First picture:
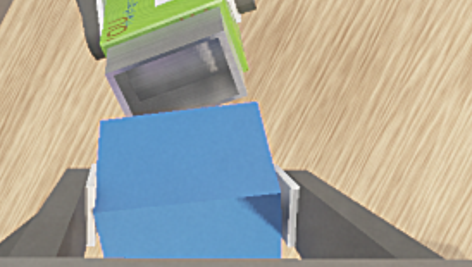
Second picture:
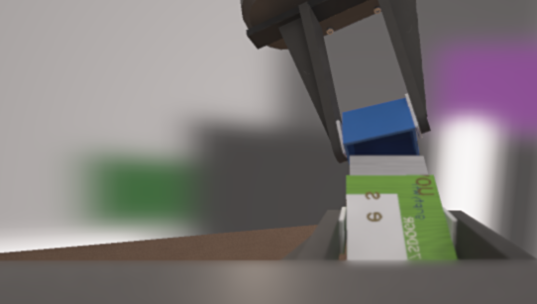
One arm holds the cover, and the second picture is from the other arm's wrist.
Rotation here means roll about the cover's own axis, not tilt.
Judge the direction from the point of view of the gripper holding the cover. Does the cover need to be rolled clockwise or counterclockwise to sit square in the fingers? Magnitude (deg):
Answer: Clockwise, 9°

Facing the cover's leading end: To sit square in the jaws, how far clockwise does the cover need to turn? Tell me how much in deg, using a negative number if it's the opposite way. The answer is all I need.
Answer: -9

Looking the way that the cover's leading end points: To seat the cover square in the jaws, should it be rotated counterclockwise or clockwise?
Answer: Clockwise

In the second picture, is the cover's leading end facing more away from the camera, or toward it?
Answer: Toward

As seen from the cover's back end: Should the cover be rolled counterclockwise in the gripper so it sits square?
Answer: No
